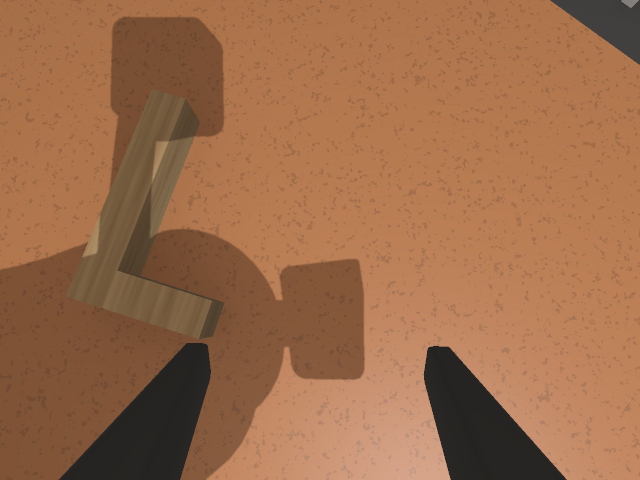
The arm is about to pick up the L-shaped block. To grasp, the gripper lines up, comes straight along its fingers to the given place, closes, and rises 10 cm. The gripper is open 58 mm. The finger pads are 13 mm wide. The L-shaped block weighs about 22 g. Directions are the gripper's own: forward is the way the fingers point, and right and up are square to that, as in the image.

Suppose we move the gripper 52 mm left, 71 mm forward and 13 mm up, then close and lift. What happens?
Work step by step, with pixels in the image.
Open fingertips: (121, 216) and (263, 218)
Their height above the table: 7 mm
Way in: a finger hits the L-shaped block at (99, 247).
Answer: A finger hits the L-shaped block on the way in.
